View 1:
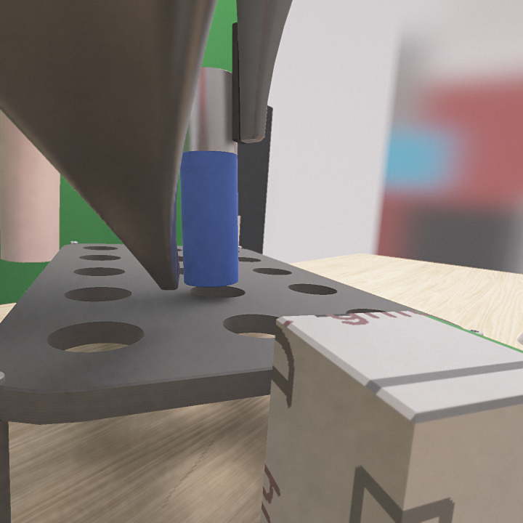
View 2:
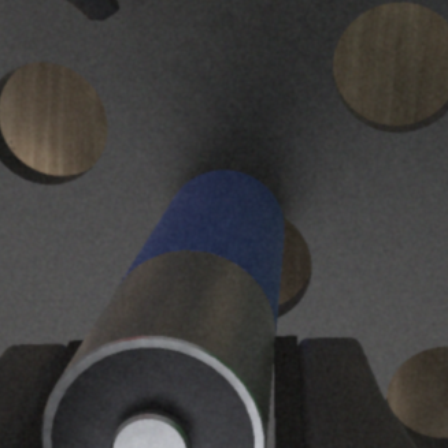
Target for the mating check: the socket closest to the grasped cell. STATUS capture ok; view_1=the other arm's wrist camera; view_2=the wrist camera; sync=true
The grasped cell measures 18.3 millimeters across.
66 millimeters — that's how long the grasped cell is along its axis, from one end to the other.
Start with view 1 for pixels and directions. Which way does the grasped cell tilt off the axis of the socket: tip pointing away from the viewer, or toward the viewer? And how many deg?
1° away
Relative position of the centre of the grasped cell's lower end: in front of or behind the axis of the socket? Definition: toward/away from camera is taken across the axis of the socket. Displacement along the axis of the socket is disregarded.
In front
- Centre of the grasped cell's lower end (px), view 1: (211, 281)
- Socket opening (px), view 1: (218, 291)
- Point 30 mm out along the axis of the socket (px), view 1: (222, 207)
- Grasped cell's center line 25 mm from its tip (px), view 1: (209, 206)
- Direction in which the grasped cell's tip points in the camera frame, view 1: [0.00, 0.99, 0.16]
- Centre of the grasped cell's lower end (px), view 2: (225, 227)
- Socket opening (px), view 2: (250, 265)
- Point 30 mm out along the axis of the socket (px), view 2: (223, 350)
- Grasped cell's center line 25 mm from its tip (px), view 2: (207, 281)
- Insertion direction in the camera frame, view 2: [0.08, -0.22, 0.97]
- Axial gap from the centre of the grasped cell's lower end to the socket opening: 5.0 mm
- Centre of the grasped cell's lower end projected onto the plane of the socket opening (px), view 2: (229, 217)
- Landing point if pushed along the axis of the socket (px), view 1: (210, 296)
